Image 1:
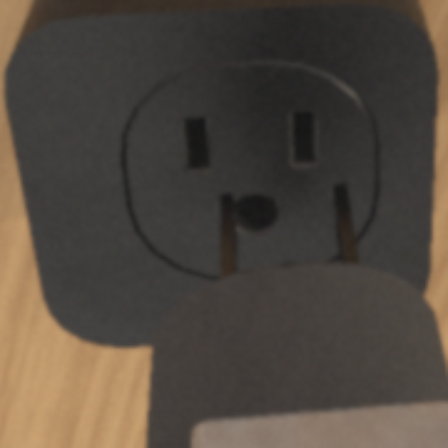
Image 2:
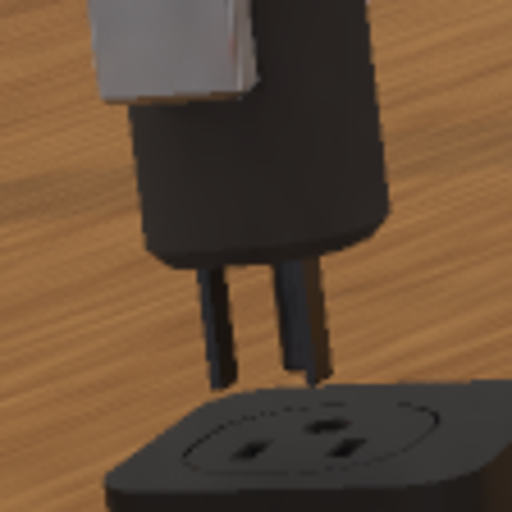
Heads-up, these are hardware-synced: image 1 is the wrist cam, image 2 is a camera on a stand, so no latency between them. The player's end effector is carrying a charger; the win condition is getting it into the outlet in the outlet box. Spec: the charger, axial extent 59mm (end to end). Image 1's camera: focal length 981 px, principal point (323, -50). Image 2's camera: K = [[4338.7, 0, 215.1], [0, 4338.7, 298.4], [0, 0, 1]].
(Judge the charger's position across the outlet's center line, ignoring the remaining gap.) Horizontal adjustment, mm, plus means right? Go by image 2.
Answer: 2.2 mm

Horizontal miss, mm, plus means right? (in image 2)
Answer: -2.2 mm

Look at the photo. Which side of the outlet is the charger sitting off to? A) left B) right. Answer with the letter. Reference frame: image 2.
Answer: A

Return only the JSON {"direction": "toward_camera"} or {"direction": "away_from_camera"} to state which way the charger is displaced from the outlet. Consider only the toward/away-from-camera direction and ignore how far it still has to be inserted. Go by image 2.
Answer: {"direction": "away_from_camera"}

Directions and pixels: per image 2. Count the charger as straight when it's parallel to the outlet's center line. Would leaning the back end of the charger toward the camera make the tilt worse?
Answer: No
